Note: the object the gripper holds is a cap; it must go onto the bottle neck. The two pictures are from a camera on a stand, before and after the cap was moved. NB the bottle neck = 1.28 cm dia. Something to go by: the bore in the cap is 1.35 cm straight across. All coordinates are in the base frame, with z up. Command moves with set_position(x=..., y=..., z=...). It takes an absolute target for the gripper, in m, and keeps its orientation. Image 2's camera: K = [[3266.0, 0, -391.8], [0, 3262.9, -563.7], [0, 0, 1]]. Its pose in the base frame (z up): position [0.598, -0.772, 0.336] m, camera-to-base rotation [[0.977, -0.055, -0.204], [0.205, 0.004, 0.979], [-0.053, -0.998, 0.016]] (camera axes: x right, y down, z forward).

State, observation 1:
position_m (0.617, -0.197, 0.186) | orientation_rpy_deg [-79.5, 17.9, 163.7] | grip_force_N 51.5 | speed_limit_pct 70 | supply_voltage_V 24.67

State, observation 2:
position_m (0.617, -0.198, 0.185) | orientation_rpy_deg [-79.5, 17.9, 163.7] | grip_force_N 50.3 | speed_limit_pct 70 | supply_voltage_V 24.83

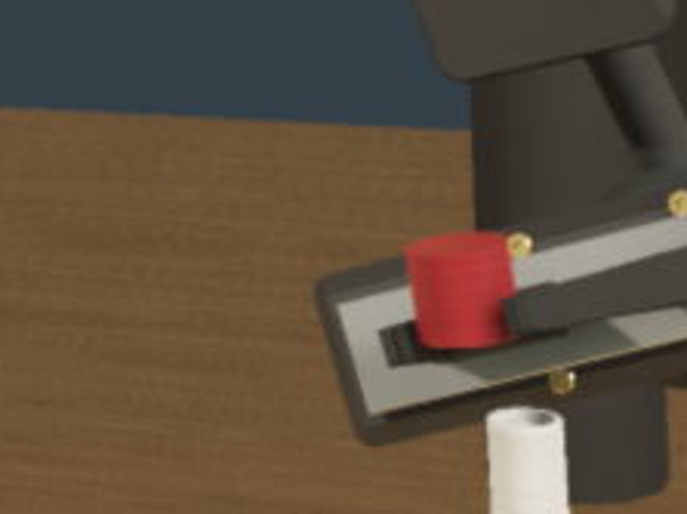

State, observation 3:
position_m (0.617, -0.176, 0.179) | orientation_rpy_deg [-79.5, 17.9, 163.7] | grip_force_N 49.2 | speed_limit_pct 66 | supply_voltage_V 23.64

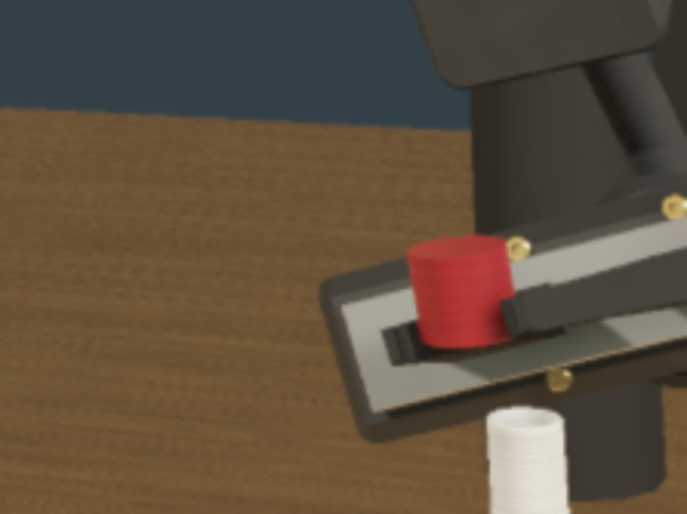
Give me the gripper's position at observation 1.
(0.617, -0.197, 0.186)
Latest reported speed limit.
66%
